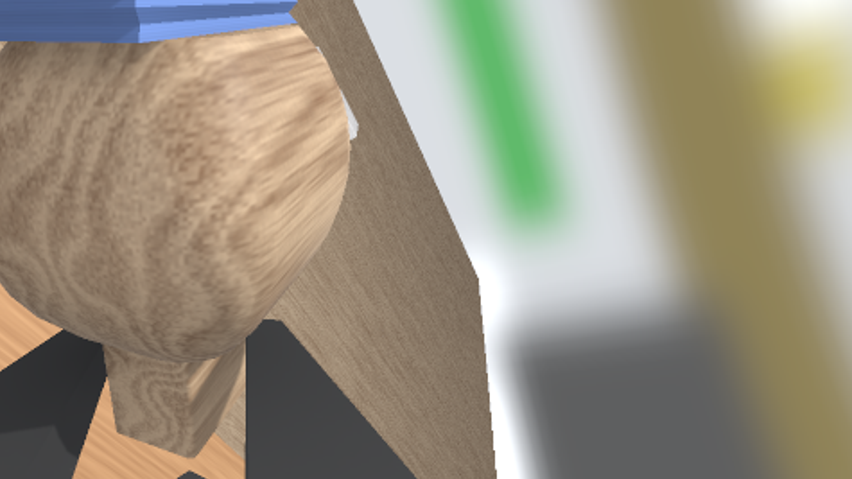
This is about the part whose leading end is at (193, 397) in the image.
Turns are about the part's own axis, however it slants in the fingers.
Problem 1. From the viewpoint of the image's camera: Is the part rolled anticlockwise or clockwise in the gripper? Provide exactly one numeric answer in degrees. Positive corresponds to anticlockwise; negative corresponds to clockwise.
-25
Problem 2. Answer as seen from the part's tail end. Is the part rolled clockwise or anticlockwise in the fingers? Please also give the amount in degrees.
25° clockwise
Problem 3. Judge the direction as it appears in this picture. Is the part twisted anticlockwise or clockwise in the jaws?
clockwise
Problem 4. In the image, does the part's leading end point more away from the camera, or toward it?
away
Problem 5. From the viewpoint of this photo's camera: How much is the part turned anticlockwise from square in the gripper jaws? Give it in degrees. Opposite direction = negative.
-25
